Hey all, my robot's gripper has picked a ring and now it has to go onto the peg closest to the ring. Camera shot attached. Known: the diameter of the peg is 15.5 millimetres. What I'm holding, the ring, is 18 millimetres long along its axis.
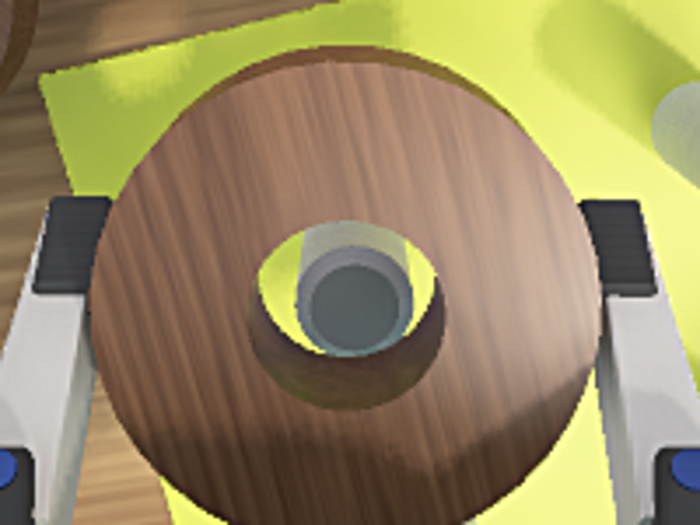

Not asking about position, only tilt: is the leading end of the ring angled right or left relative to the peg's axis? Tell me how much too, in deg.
0°
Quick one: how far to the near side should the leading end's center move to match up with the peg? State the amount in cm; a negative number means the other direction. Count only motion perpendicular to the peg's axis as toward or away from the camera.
-0.8
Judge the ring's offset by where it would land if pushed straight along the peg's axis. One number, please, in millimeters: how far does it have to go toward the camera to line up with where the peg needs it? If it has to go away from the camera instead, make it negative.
-8 mm
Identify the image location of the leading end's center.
(346, 272)
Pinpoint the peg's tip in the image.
(354, 308)
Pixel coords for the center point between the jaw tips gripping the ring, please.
(347, 237)
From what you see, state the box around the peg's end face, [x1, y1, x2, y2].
[310, 265, 399, 350]
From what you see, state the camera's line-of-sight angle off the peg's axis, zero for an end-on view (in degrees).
17
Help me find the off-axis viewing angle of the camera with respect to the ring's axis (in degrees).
15
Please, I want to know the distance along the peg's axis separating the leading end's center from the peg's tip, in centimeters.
1.2
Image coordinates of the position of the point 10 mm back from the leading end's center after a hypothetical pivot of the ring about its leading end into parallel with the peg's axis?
(346, 295)
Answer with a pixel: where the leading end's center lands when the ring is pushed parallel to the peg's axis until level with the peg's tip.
(346, 248)
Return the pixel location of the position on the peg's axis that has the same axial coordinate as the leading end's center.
(355, 336)
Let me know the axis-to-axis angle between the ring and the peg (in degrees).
0
